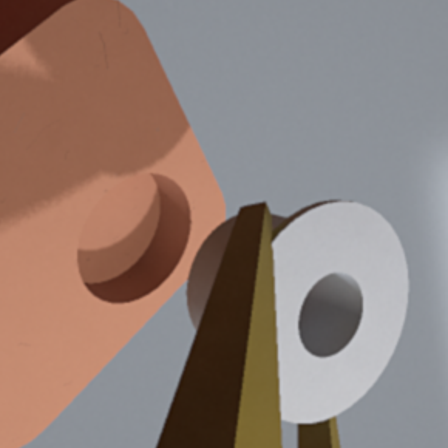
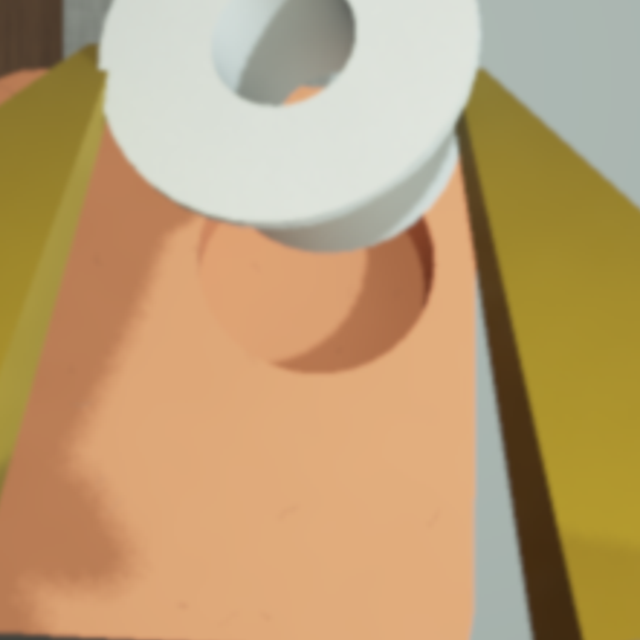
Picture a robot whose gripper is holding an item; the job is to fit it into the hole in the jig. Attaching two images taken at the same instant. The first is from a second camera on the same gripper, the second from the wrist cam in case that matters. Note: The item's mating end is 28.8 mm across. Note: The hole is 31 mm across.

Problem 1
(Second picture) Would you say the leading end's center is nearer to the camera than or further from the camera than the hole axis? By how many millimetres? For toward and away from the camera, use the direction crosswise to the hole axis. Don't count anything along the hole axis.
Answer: Further, 4.1 mm

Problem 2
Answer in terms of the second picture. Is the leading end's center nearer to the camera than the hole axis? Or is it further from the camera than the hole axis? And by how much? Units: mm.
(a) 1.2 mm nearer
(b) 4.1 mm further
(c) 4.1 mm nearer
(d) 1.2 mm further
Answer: b

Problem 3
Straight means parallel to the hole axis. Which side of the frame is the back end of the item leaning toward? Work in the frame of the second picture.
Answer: Left

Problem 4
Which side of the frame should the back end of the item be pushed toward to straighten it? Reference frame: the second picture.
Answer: Right
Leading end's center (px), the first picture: (249, 283)
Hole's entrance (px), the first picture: (138, 240)
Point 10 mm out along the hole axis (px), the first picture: (167, 257)
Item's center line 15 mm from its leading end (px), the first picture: (298, 302)
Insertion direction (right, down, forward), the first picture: [-0.73, -0.39, 0.56]
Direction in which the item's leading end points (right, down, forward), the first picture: [-0.61, -0.21, 0.76]
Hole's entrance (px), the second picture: (316, 257)
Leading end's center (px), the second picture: (336, 132)
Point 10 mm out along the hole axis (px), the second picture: (321, 230)
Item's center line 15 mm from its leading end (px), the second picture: (304, 76)
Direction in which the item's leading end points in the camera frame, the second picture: [0.23, 0.42, 0.88]
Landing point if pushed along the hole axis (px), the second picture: (320, 227)
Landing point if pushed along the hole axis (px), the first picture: (151, 228)

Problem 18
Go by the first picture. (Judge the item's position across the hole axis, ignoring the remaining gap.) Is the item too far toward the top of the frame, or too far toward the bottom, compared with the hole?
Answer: Too far toward the top

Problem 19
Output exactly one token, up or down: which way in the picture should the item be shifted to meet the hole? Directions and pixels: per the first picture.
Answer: down
